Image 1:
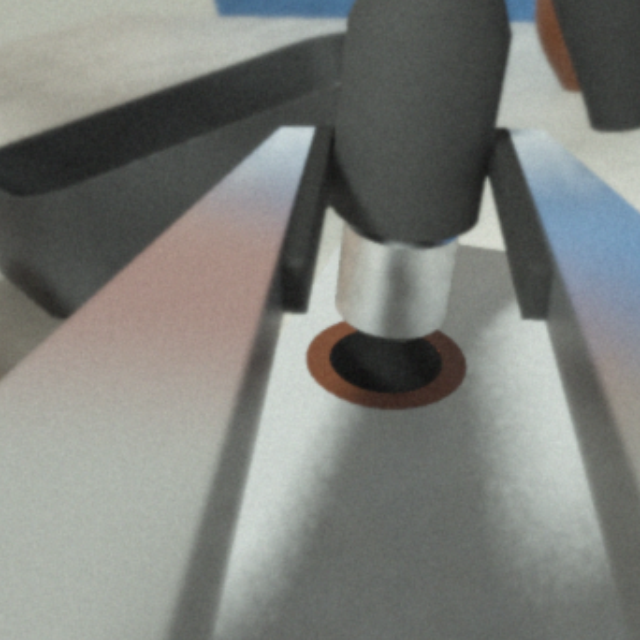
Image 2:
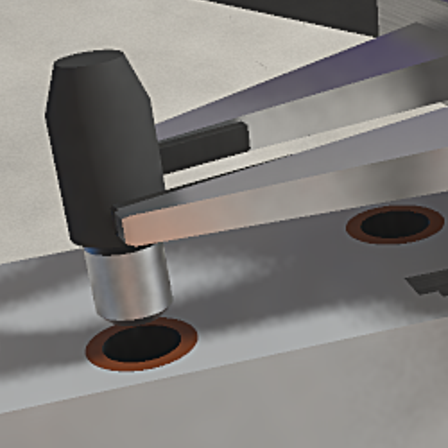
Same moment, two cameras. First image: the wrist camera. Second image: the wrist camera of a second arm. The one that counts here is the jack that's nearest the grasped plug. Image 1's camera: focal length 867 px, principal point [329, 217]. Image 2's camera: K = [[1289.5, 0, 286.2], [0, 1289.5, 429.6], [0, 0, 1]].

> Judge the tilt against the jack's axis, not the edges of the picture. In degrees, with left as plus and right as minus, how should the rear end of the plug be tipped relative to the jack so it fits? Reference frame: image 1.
+4°
